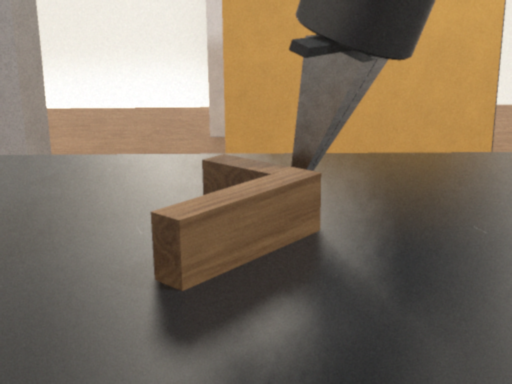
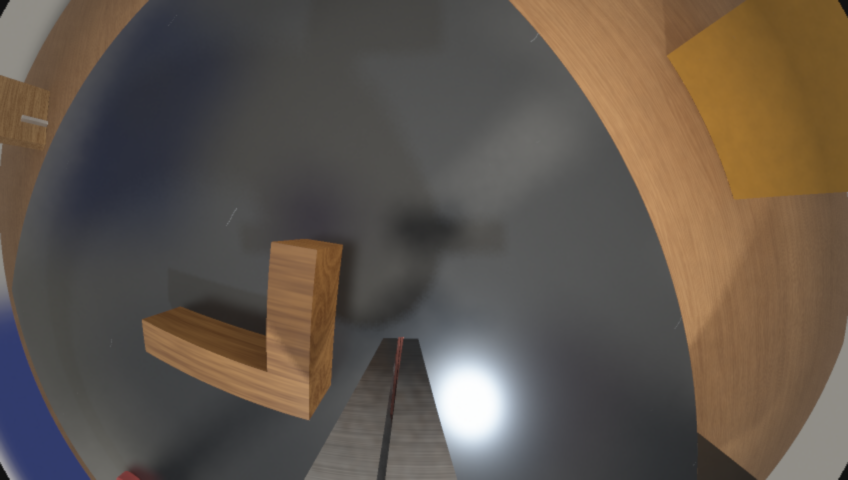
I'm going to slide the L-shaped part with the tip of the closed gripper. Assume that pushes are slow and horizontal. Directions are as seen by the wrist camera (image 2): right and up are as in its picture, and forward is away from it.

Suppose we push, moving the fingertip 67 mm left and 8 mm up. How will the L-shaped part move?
It slides, and turns counterclockwise by about 10° (seen from above).

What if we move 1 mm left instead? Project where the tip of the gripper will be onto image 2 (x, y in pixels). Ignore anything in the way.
(397, 344)
